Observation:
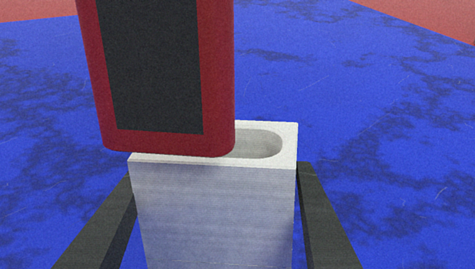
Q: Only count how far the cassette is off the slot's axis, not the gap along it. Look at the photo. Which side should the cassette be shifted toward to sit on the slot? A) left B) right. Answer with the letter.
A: B

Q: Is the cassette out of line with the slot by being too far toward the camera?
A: Yes

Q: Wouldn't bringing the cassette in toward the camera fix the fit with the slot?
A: No
